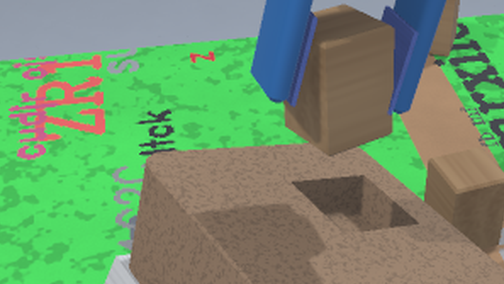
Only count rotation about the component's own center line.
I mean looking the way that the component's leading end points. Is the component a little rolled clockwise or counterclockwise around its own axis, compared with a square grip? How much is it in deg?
Counterclockwise, 13°
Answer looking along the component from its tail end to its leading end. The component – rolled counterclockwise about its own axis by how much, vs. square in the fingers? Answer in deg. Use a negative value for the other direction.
+13
